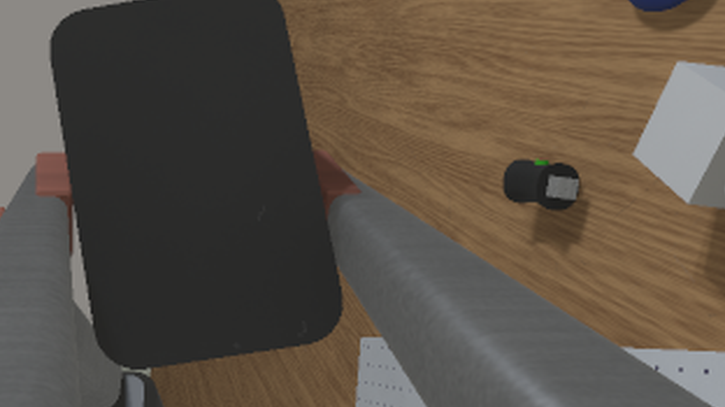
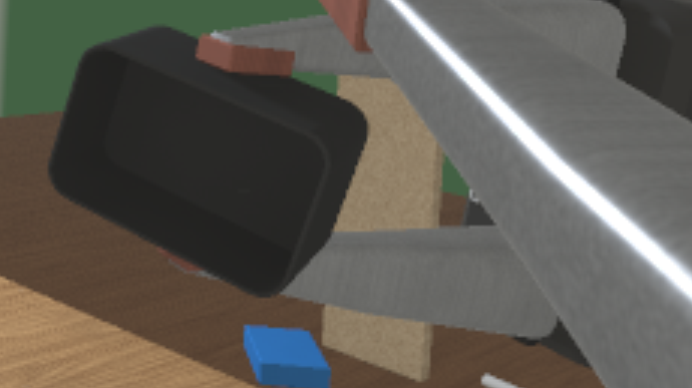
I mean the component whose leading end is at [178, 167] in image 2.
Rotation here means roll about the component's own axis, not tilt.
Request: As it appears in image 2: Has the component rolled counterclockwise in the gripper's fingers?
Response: no
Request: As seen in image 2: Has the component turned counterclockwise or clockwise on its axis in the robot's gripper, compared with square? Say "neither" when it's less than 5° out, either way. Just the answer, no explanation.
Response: clockwise
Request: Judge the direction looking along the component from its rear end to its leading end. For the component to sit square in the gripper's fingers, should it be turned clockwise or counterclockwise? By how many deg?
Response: 8° clockwise
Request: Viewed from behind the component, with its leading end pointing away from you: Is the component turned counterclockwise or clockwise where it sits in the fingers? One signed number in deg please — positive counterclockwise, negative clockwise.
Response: 8
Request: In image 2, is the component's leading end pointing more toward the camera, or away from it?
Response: toward
